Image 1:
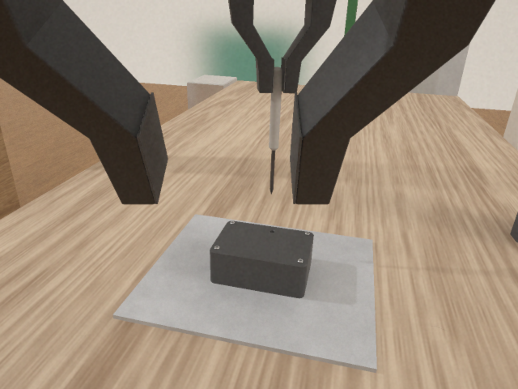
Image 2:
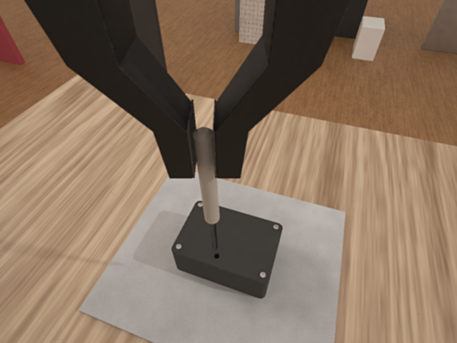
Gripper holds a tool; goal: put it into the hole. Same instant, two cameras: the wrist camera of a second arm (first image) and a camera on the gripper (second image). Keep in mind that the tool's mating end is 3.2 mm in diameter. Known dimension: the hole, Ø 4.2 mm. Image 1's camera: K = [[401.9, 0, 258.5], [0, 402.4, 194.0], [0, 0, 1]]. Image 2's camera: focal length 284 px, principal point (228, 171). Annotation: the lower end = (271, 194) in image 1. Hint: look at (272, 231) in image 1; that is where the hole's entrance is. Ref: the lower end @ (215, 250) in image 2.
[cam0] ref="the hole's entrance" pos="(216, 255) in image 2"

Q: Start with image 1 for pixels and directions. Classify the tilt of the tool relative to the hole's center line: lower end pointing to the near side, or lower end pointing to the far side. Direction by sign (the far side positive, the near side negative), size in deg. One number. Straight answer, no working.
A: -3

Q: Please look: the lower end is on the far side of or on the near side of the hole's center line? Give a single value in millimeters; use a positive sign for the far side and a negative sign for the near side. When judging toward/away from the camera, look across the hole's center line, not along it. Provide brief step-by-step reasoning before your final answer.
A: Image 1: lower end at (271, 194), hole at (272, 231)
Image 2: lower end at (215, 250), hole at (216, 255)
Let g be the gap along the axis, d the offset away from image 1's camera, and s the offset to the right in image 1
s ≈ -2.3 mm
In image 1 it looks 30.9 mm out along the axis: 0.86 g + 0.51 d = 30.9
In image 2 it looks 3.5 mm out along the axis: 0.45 g - 0.87 d + 0.22 s = 3.5
Solving: g = 29.6 mm, d = 10.7 mm
Answer: 10.7

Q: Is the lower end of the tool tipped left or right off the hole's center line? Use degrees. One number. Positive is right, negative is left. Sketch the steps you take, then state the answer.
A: Lower end at (271, 194)
50 mm back along its center line: (274, 136)
If it were straight, that would be at (274, 137)
The difference has a component of 0.0 px right
At about 1.25 px/mm, that's 0.0 / 1.25 = 0.0 mm
Its top leans asin(0.0 / 50) = 0° that way
Answer: 0
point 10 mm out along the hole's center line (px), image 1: (272, 220)
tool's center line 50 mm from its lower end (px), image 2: (211, 208)
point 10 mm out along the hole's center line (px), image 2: (216, 249)
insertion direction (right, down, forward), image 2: [0.00, 0.68, 0.73]
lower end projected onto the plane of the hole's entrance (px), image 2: (216, 269)
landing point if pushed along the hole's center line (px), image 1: (269, 224)
